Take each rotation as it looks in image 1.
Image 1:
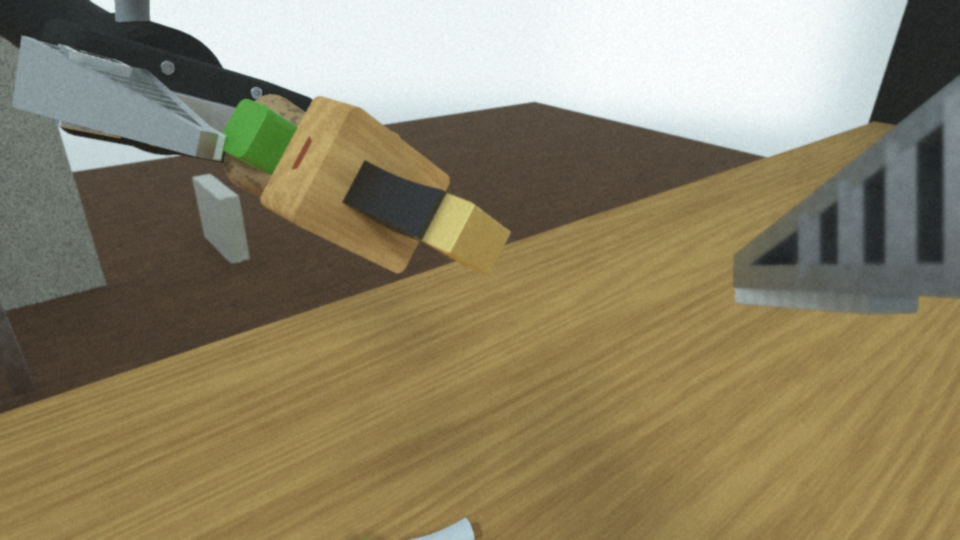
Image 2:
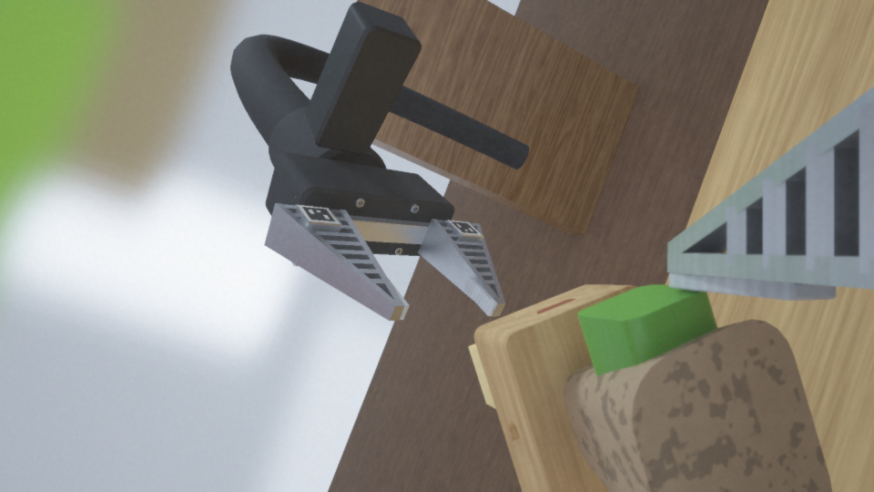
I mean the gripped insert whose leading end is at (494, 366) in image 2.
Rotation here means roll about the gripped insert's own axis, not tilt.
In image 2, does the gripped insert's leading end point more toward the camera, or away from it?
away
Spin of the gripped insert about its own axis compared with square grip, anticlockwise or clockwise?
clockwise
